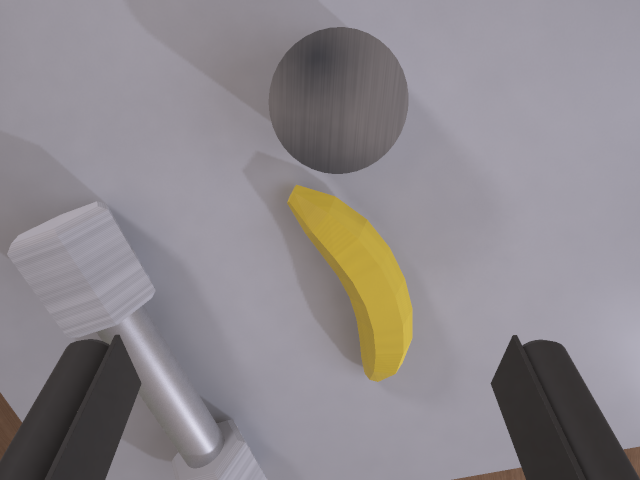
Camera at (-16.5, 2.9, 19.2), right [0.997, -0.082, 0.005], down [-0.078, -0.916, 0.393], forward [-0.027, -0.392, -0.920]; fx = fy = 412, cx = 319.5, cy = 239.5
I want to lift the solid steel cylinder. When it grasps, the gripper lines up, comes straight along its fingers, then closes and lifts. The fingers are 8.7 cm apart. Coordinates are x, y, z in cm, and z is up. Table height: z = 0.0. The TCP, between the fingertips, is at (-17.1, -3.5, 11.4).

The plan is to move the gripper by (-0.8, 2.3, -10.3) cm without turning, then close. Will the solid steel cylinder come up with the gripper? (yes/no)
no
